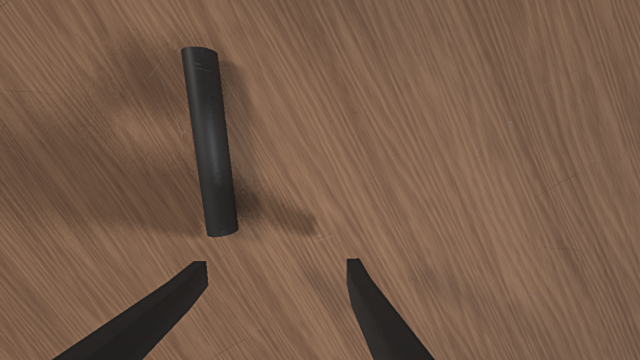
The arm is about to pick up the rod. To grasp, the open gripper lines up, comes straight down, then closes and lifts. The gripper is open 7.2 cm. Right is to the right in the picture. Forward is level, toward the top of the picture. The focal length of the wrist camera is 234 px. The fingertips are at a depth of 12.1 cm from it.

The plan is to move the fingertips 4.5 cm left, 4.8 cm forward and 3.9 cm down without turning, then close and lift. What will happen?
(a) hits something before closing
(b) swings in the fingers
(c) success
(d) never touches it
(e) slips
c
